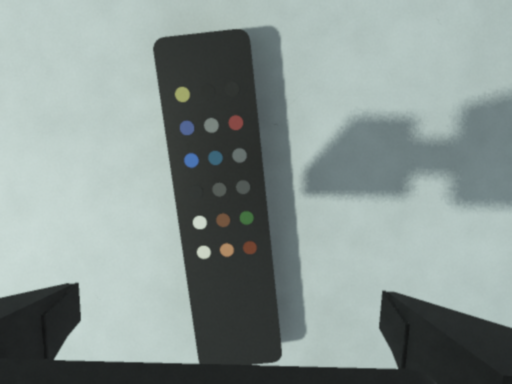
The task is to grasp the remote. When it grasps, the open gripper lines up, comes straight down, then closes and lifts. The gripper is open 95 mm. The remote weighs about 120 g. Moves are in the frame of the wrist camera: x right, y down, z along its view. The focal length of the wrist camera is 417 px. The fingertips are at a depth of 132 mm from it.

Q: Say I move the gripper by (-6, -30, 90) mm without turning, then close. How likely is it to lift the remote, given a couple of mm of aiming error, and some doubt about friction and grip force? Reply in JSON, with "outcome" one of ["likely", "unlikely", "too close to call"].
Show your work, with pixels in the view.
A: Open fingertips: (139, 201) and (317, 205)
Their height above the table: 8 mm
Way in: clear.
The fingers overlap it by 11 mm from their tips.
Width at the pads: 47 mm
Once gripped, the pads press on it about 5° from head-on.
Weight: about 120 g
Center of mass: (223, 208), 2 mm horizontally from the middle of where it's gripped
The pads can hold that.
Answer: {"outcome": "likely"}

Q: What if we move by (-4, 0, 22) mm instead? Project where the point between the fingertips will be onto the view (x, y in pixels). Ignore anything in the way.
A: (222, 289)

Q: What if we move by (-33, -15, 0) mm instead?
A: (125, 257)

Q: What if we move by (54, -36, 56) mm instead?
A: (356, 191)
